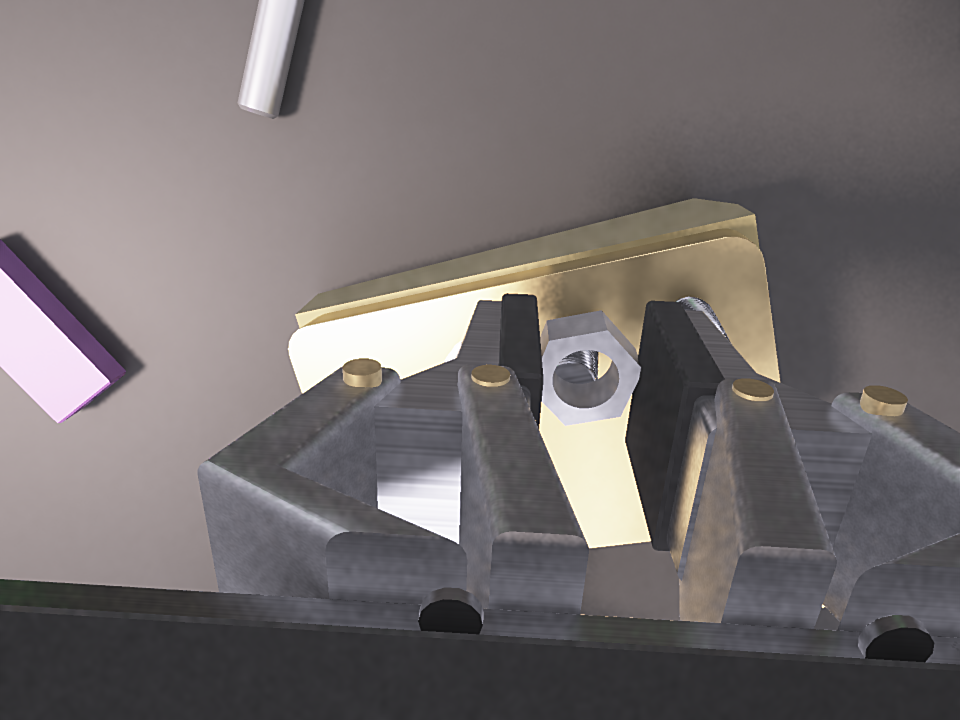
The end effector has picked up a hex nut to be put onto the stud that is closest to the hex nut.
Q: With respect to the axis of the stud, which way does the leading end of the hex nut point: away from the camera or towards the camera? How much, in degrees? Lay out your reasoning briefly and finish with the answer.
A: Leading end at (581, 356)
10 mm back along its center line: (586, 384)
If it were straight, that would be at (578, 376)
The difference has a component of 7.4 px away from the camera
At about 5.89 px/mm, that's 7.4 / 5.89 = 1.3 mm
Its tail end leans asin(1.3 / 10) = 7° that way, so its leading end points towards the camera
So: 7° towards

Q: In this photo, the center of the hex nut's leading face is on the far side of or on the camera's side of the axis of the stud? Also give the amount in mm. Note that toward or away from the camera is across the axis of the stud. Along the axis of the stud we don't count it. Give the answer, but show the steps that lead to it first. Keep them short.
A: Leading end at (581, 356), stud at (569, 386)
Gap along the axis ≈ 2.8 mm
Pushed straight on, it lands at (581, 351)
Its miss has a component of 36.5 px towards the camera
Scale that way ≈ 5.29 px/mm
Offset = 36.5 / 5.29 = 6.9 mm
So: 6.9 mm to the camera's side

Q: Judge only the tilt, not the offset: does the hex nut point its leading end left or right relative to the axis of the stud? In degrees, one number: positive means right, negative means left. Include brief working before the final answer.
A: Leading end at (581, 356)
10 mm back along its center line: (586, 384)
If it were straight, that would be at (578, 376)
The difference has a component of 8.8 px right
At about 6.34 px/mm, that's 8.8 / 6.34 = 1.4 mm
Its tail end leans asin(1.4 / 10) = 8° that way, so its leading end points left
So: -8
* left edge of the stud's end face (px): (543, 383)
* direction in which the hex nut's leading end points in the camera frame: [0.04, -0.45, 0.89]
